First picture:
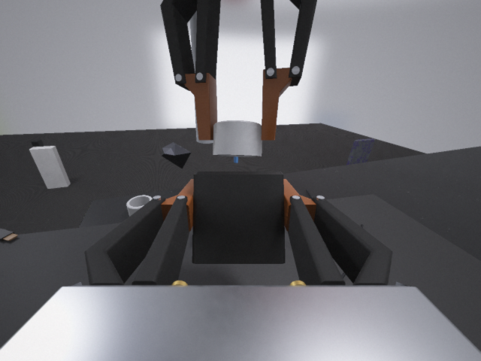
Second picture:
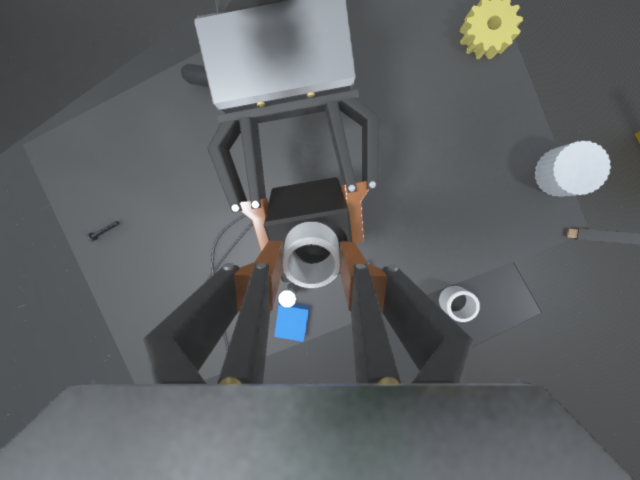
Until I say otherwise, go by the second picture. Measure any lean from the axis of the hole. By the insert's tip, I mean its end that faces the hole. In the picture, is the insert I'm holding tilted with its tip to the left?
No

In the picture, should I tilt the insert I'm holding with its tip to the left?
Yes

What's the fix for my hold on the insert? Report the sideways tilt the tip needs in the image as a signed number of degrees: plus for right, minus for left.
-2°

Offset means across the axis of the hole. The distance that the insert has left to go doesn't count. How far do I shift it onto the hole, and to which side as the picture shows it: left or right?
7 mm to the right

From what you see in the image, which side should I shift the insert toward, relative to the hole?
The right

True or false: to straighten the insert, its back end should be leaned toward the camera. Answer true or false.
false

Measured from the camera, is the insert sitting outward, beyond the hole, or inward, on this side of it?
Inward

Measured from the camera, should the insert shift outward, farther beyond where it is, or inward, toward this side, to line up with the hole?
Outward
